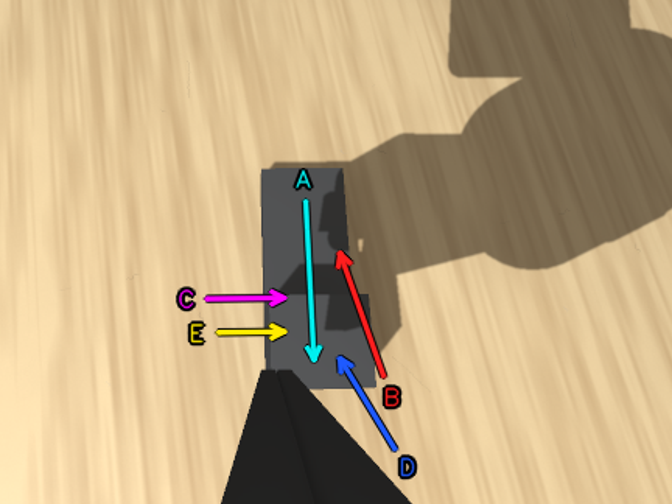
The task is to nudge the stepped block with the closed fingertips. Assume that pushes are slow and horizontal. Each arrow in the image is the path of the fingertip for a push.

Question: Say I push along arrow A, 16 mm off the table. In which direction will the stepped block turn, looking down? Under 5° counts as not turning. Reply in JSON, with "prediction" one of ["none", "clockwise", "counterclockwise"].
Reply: {"prediction": "none"}
